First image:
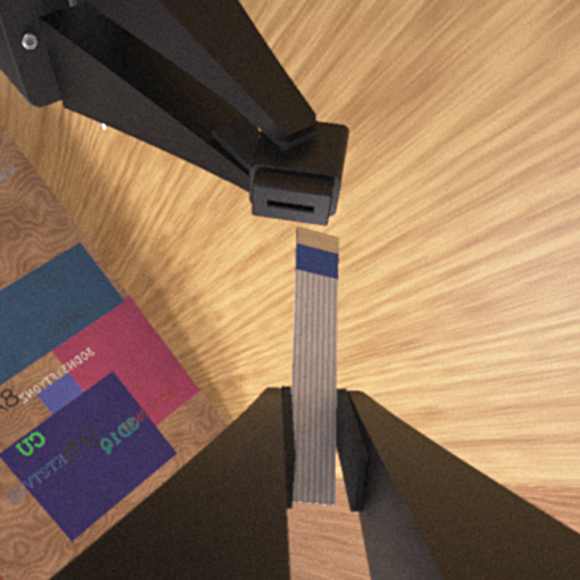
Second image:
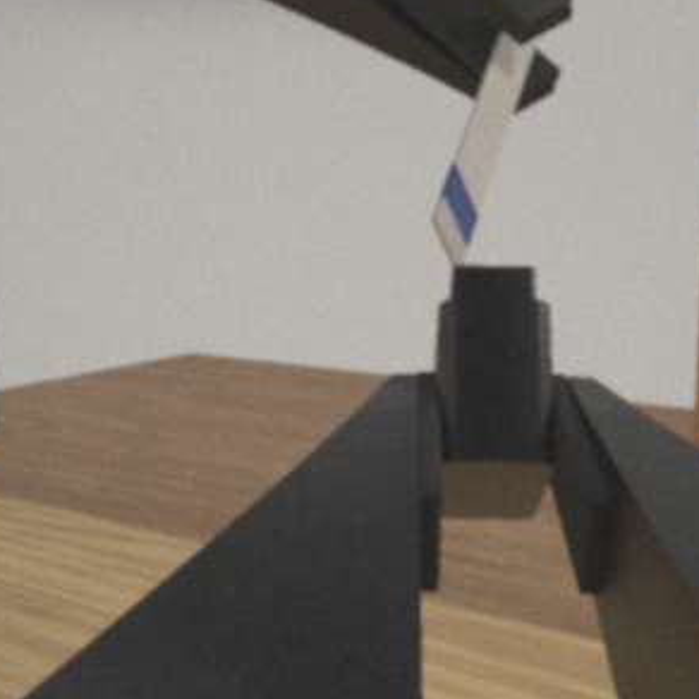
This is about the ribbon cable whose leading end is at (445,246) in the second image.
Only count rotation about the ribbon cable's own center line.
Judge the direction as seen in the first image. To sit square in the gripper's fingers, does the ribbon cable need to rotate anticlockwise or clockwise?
Anticlockwise
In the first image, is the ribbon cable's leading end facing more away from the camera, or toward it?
Away
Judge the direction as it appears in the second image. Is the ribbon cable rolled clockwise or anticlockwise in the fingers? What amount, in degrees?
Anticlockwise, 22.8 deg
